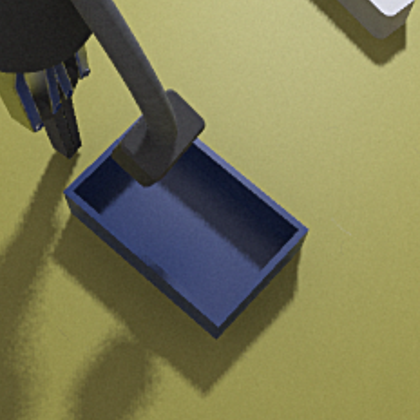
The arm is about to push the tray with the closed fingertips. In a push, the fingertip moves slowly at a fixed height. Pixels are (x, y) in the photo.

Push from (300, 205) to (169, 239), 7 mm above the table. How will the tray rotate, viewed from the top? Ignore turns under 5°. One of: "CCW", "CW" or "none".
CW
